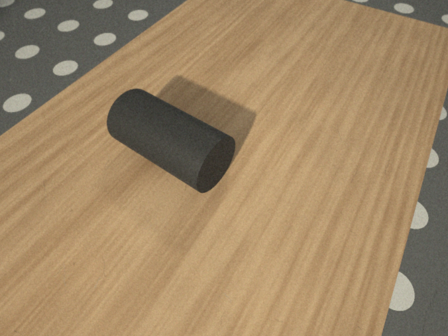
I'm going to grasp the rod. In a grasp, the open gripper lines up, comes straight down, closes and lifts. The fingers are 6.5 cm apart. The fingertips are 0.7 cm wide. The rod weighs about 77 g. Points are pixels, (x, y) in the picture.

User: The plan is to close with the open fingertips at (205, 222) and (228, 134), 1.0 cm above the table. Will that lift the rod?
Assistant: No.
